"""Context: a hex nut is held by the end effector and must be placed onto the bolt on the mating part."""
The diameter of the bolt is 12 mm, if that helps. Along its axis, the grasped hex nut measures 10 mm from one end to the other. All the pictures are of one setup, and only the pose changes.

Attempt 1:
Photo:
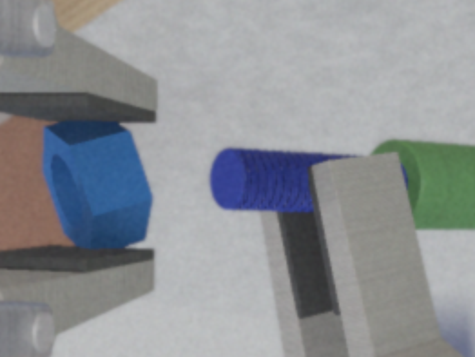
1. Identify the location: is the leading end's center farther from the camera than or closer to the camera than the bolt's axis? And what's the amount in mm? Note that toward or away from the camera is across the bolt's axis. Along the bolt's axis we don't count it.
6.7 mm closer

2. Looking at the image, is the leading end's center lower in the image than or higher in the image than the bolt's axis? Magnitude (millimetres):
0.1 mm lower
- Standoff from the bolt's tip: 24.1 mm

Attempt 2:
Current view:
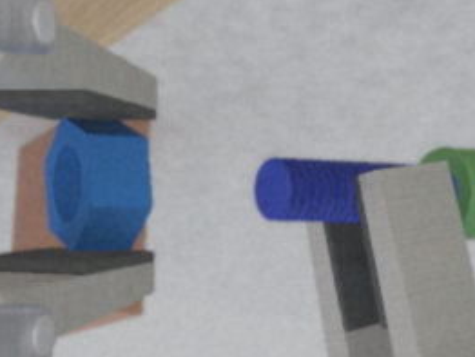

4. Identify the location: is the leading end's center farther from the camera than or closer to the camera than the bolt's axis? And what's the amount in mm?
0.0 mm

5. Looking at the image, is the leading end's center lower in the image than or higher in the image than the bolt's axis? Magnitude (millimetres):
0.0 mm
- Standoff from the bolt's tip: 28.3 mm

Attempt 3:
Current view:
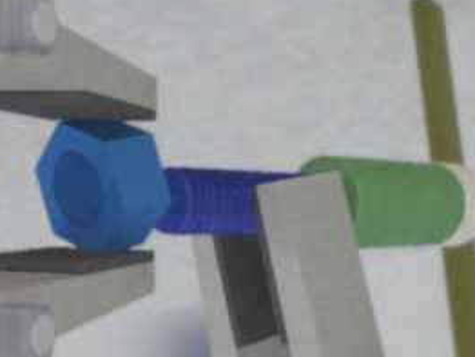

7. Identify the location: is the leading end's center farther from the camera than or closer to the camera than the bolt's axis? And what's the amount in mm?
2.8 mm farther

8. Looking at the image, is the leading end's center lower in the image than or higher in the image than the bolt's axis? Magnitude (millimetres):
3.4 mm higher
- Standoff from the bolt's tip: 6.4 mm

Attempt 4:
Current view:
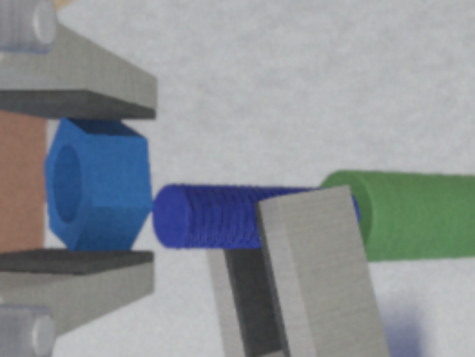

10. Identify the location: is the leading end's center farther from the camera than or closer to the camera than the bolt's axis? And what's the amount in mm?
3.6 mm closer

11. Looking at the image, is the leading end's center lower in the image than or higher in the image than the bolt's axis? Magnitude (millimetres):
5.2 mm higher
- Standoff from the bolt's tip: 10.5 mm

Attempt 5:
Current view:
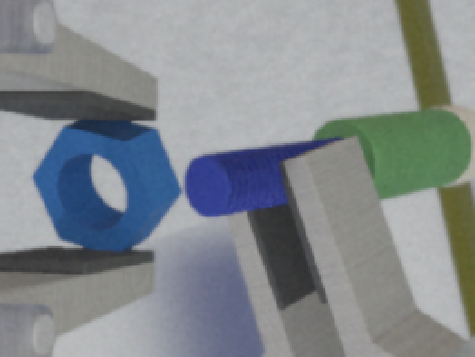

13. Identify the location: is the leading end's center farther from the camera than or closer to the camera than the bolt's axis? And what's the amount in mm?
0.5 mm closer

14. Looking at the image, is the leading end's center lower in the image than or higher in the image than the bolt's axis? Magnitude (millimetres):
4.0 mm higher
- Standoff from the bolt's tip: 18.7 mm

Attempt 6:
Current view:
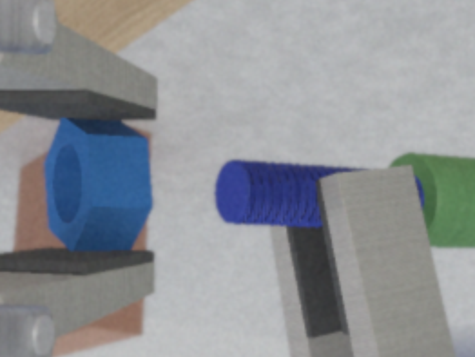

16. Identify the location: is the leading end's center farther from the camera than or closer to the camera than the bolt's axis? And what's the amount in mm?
2.1 mm closer

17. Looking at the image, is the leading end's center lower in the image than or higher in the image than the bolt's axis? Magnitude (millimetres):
0.3 mm higher
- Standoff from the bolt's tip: 21.0 mm

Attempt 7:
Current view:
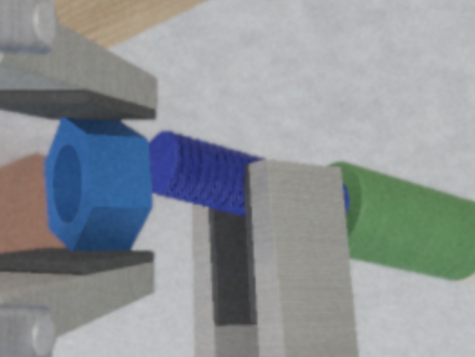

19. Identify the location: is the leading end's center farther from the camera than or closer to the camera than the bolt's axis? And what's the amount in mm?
8.0 mm closer

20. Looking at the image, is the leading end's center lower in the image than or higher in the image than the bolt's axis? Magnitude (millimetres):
5.2 mm lower
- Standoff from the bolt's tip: 9.3 mm

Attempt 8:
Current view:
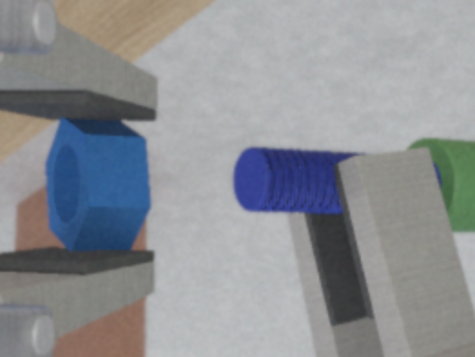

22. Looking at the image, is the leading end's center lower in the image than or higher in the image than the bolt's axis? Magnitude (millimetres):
1.7 mm lower
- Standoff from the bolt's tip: 23.7 mm
